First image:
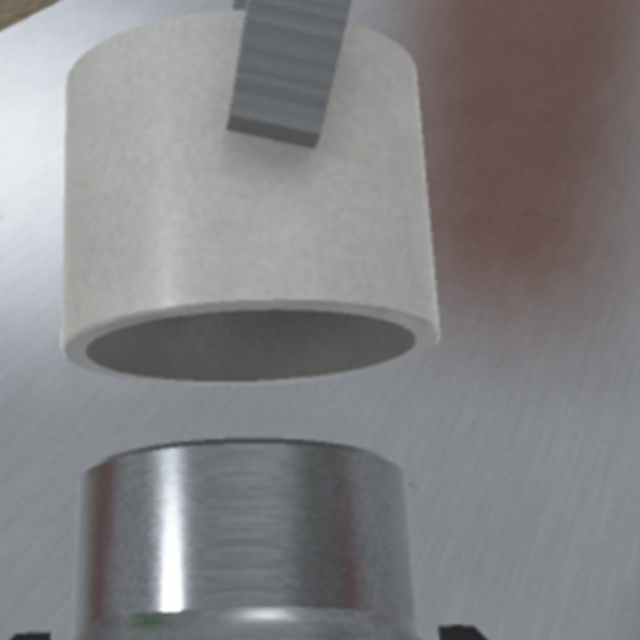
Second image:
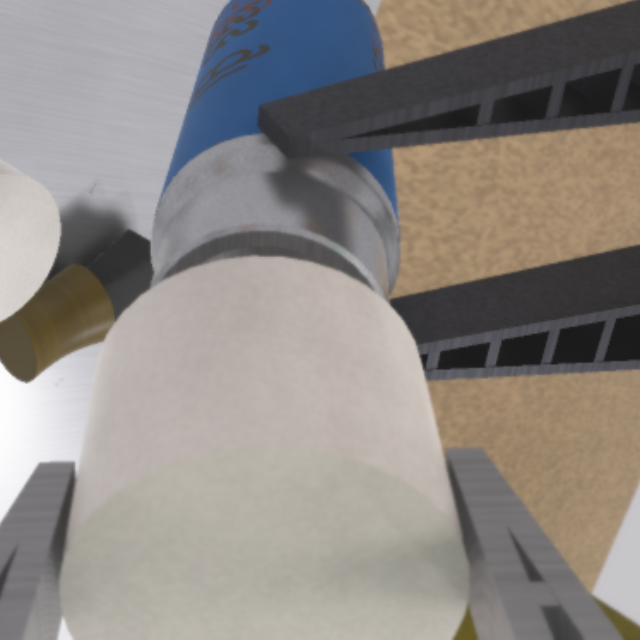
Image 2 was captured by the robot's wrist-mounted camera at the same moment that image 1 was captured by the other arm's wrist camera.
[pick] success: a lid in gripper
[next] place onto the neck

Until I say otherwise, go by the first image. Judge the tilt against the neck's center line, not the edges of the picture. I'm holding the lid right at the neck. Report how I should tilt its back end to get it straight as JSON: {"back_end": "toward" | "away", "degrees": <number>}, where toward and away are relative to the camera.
{"back_end": "away", "degrees": 5}
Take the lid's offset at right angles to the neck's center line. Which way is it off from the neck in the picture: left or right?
Right
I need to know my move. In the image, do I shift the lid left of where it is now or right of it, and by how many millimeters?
Left of it, 1.1 mm
